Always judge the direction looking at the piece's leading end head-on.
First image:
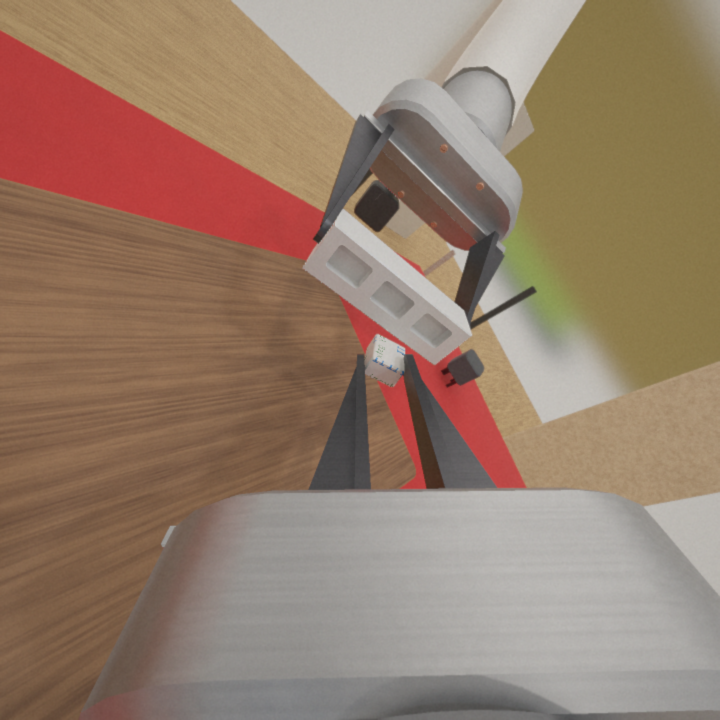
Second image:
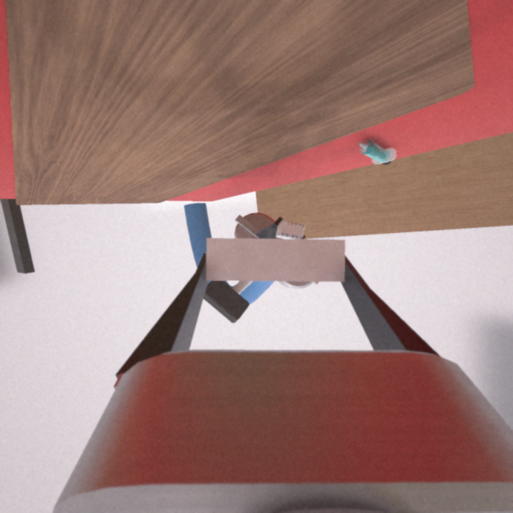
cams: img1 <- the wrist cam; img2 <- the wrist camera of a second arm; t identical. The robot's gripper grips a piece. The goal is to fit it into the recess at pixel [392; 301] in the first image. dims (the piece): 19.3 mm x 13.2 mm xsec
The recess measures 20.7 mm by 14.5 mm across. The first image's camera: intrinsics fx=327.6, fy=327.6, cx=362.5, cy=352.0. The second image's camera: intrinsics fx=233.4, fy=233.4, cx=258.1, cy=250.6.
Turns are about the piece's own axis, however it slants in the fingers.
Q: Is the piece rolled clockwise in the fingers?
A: no

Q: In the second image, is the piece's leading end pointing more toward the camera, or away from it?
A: toward

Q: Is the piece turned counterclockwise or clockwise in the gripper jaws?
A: counterclockwise
